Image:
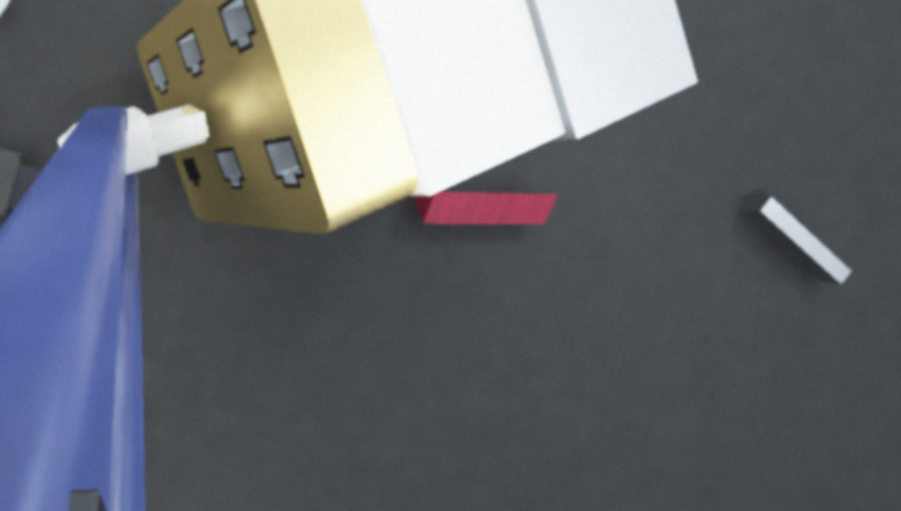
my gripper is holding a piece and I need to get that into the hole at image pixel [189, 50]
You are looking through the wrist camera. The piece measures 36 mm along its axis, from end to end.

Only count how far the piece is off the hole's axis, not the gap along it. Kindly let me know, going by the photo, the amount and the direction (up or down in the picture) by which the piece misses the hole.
Down, 18.2 mm

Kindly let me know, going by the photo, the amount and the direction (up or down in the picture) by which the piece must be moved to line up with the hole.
Up, 18.2 mm

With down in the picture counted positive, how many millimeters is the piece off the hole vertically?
18.2 mm

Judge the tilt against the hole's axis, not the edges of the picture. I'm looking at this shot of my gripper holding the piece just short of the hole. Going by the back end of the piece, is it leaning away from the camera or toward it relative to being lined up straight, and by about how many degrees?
Away from the camera, 3.8°

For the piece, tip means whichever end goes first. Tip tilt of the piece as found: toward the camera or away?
As found, the tip is tilted 3.8° toward the camera.

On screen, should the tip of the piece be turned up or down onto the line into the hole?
up
